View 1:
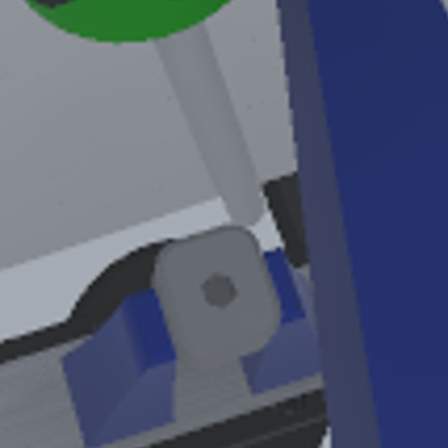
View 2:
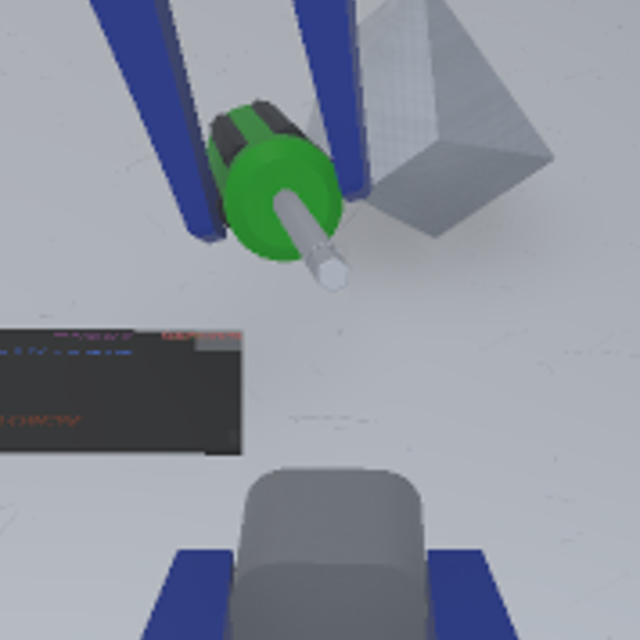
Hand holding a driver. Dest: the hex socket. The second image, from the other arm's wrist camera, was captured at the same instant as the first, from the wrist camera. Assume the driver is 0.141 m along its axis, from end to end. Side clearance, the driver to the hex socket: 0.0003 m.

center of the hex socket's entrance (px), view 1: (219, 290)
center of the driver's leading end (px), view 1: (246, 208)
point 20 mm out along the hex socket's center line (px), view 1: (229, 267)
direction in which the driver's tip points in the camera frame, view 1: [0.20, 0.52, 0.83]
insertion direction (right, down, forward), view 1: [-0.01, 0.41, 0.91]
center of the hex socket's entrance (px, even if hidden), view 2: (332, 542)
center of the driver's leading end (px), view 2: (334, 275)
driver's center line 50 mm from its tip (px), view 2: (294, 216)
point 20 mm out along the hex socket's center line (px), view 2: (338, 437)
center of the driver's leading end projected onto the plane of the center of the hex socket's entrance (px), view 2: (315, 541)
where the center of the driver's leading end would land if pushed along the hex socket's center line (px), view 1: (209, 294)
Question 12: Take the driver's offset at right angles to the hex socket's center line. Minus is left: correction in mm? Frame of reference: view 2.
1.6 mm
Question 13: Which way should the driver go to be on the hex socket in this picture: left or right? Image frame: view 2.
right
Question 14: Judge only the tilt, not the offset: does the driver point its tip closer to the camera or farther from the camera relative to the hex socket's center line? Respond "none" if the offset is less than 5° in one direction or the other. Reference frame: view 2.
closer
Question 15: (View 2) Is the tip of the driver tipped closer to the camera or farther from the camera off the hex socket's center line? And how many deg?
closer, 12°
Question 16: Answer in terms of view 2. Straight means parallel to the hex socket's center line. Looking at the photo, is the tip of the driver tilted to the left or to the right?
To the right.
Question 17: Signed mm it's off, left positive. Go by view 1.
1.5 mm
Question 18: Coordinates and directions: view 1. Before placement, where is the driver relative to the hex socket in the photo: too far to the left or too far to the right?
It's too far to the left.
